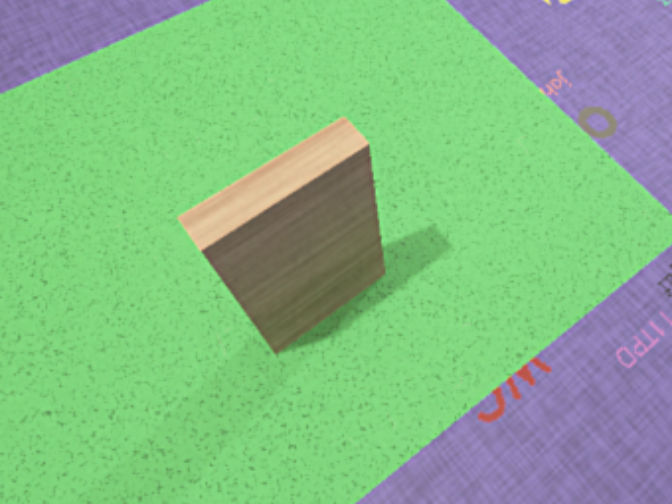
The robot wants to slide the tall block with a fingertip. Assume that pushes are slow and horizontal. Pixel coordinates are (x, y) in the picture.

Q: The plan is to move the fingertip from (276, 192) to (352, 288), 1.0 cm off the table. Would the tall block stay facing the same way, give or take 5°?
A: No.
